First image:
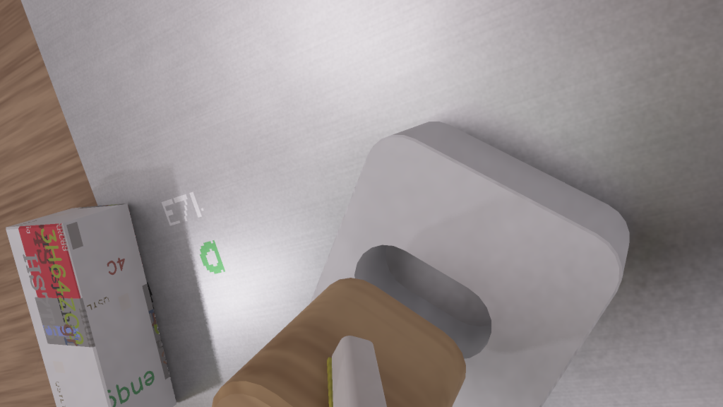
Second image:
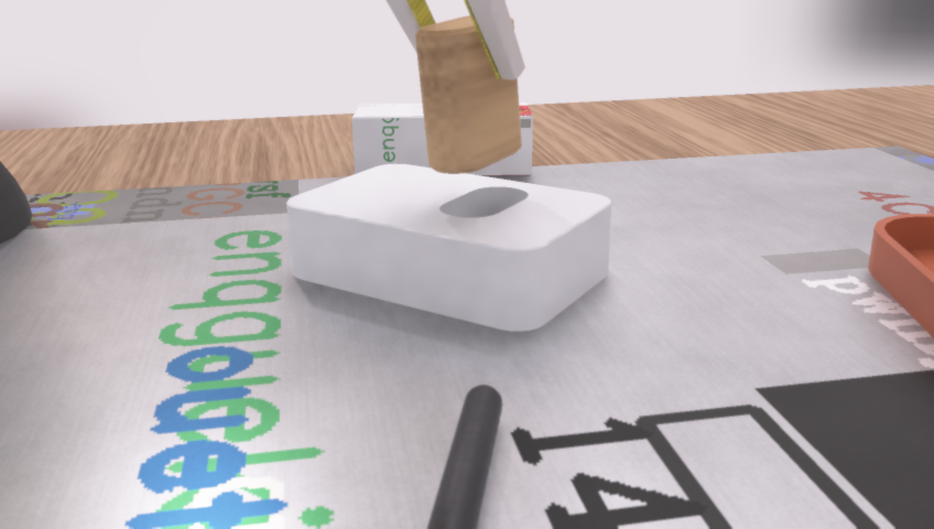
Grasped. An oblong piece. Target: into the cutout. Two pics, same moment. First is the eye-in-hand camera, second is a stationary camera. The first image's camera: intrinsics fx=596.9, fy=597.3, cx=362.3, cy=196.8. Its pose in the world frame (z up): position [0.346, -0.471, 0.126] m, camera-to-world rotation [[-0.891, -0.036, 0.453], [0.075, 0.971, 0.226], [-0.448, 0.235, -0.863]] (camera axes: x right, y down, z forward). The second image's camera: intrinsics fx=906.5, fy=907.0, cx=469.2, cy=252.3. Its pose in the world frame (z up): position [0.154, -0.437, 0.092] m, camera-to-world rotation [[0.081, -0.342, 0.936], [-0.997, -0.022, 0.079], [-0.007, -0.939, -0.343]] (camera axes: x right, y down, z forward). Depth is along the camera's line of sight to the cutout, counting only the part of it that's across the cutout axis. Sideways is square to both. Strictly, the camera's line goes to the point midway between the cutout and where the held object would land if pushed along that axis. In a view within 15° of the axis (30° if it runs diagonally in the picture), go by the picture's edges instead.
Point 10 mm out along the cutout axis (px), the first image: [400, 322]
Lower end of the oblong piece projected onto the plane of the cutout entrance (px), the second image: [476, 199]
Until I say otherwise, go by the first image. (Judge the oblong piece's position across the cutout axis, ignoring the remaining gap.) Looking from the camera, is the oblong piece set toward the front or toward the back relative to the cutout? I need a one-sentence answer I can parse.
It is set toward the back.
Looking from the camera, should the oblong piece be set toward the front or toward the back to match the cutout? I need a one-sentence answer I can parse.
It should be set toward the front.
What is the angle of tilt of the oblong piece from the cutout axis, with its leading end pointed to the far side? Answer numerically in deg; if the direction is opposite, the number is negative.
-2
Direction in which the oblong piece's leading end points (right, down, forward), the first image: [0.42, -0.31, 0.86]
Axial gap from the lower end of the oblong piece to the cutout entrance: 11.5 mm
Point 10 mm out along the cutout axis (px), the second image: [485, 165]
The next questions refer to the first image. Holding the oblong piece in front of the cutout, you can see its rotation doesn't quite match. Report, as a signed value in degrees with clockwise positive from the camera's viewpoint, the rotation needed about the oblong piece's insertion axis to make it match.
-5 degrees
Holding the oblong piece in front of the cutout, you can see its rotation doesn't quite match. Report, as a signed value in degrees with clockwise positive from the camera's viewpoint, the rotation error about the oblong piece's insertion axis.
+5 degrees
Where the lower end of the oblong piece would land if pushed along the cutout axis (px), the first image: [415, 311]
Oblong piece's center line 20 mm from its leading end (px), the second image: [470, 84]
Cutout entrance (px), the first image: [419, 301]
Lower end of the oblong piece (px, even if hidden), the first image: [392, 336]
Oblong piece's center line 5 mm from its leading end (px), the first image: [382, 350]
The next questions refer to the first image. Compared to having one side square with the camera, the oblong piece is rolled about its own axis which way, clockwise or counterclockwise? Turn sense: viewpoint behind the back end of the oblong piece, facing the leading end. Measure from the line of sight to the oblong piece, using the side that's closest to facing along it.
Counterclockwise
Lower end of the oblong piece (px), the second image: [476, 158]
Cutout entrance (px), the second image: [485, 201]
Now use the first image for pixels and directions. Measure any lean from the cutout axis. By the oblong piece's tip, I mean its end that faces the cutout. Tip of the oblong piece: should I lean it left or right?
Right.
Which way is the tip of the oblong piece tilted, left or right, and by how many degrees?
Left, 4 degrees
